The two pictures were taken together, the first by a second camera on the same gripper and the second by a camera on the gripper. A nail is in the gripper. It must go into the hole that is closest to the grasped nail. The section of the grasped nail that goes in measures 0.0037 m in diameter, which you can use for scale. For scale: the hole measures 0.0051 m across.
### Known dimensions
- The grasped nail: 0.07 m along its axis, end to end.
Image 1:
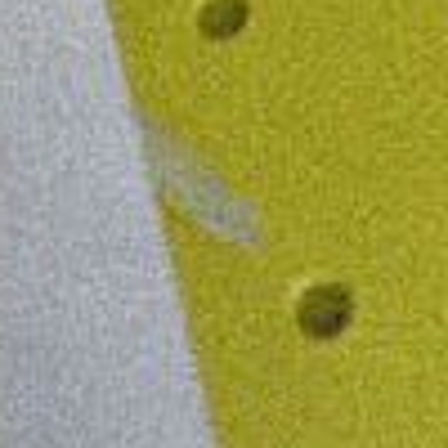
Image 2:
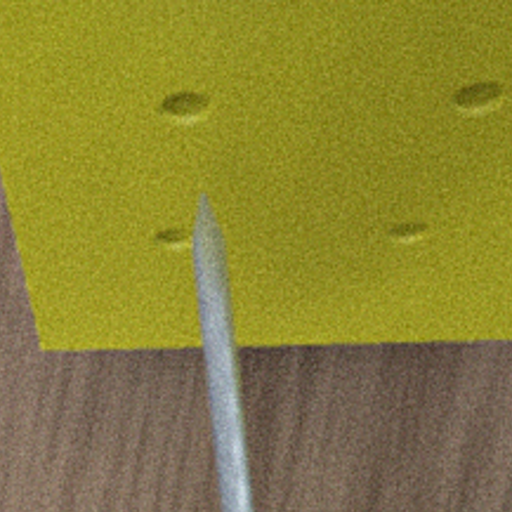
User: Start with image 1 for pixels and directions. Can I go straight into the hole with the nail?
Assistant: Not yet. Tilt the nail's tail end 5.3° to the right, pivoting on its tip. Move the nail 2.7 mm to the right and 3.2 mm toward the bottom of the picture. Then push it straight in.
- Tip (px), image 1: (259, 244)
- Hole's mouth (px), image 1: (320, 306)
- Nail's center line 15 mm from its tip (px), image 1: (187, 180)
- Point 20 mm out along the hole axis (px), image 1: (249, 218)
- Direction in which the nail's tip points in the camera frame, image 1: [0.51, 0.47, 0.72]
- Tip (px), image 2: (202, 194)
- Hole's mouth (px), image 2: (185, 109)
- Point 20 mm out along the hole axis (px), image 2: (188, 288)
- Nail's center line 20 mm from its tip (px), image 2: (221, 368)
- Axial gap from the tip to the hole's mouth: 7.8 mm
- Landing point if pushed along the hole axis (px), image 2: (202, 126)
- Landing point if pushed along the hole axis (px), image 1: (286, 277)
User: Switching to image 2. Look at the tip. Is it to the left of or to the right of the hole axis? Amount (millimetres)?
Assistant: 1.8 mm right
